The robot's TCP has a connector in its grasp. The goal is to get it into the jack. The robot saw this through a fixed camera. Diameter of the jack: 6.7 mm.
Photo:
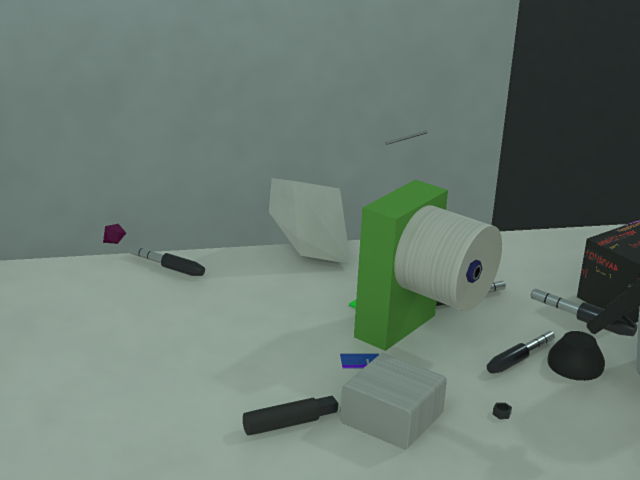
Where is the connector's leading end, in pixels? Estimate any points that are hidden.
(532, 293)
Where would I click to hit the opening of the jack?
(477, 272)
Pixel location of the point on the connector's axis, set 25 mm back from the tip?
(572, 307)
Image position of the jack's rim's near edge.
(474, 271)
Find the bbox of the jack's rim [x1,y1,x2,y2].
[474, 267, 480, 277]
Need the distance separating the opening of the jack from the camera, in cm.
64.5 cm
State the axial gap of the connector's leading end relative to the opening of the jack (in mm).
37.5
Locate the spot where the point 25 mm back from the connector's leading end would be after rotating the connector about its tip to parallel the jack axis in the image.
(572, 307)
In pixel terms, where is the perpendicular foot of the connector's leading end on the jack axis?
(534, 293)
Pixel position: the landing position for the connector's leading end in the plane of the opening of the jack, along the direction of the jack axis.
(475, 272)
